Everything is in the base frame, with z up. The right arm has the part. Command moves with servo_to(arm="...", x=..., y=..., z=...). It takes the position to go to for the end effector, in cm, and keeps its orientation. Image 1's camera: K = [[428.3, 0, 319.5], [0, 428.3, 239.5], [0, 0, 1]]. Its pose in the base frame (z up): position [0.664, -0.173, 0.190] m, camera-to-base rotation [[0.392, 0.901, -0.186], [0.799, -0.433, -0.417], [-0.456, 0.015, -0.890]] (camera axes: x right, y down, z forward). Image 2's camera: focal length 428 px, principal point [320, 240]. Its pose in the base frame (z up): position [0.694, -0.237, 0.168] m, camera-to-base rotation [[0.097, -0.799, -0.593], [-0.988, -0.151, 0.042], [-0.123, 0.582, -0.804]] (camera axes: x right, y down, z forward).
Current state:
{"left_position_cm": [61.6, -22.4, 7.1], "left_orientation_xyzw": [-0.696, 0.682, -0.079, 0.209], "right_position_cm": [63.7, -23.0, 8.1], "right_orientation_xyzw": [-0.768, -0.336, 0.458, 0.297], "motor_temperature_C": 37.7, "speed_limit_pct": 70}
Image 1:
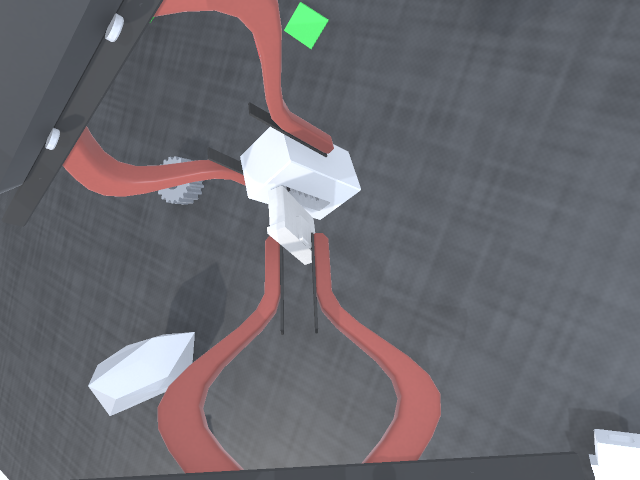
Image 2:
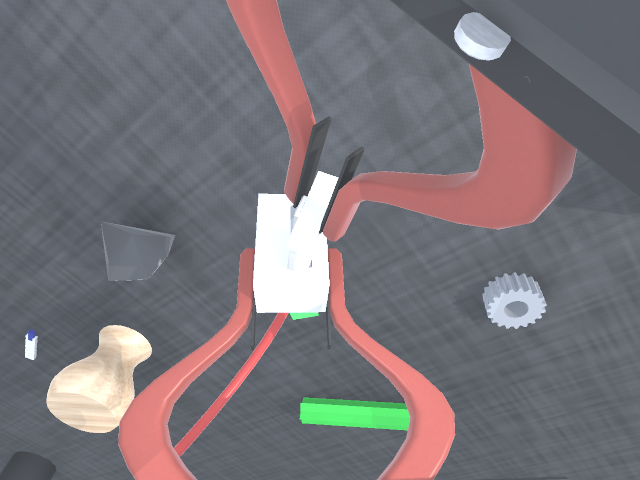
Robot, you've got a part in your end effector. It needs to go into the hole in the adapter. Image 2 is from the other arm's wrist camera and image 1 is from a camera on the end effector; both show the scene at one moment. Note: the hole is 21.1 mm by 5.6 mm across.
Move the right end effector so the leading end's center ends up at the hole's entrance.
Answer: servo_to(arm="right", x=63.6, y=-22.7, z=7.8)
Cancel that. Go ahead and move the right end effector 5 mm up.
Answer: servo_to(arm="right", x=63.7, y=-23.0, z=8.6)
